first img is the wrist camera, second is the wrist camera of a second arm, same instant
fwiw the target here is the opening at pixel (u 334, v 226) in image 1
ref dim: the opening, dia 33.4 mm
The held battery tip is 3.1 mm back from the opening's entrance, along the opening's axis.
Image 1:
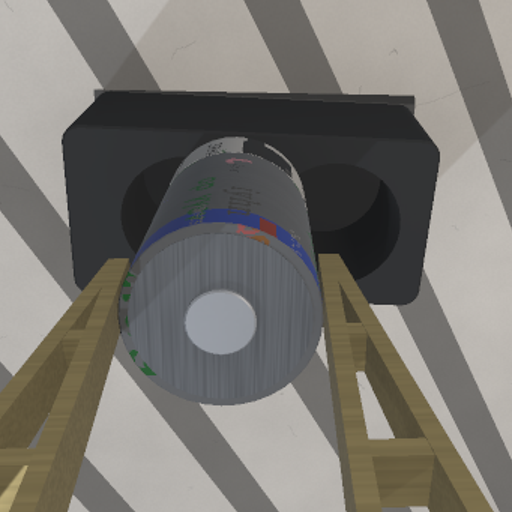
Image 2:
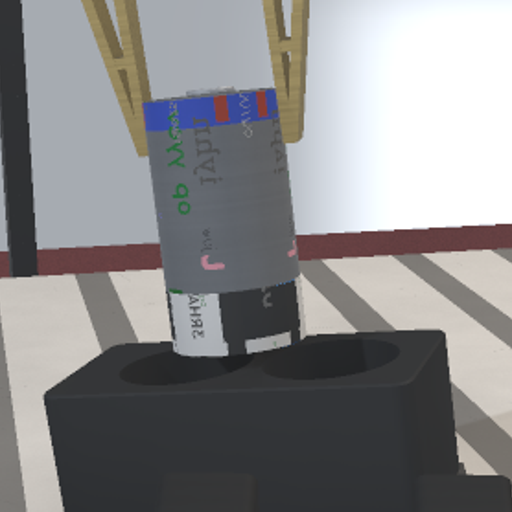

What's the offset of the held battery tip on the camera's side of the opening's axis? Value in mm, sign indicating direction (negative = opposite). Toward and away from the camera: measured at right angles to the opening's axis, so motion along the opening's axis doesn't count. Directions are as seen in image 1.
+9.0

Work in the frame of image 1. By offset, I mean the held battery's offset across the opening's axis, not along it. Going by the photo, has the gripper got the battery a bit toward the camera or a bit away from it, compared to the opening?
A bit toward the camera, 9.0 mm.
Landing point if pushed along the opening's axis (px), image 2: (242, 355)
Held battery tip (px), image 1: (237, 203)
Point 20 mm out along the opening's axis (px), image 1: (342, 262)
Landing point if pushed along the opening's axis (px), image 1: (237, 199)
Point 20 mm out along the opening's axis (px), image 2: (320, 277)
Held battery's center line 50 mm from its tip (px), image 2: (216, 140)
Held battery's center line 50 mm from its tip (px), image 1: (224, 291)
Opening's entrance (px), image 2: (330, 358)

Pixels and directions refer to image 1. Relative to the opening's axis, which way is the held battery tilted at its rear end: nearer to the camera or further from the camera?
Nearer

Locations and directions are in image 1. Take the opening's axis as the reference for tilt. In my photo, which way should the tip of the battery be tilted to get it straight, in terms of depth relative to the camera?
Toward the camera
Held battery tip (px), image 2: (240, 343)

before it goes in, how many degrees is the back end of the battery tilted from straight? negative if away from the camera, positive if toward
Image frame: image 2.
-4°

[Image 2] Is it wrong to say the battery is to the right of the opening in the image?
Yes
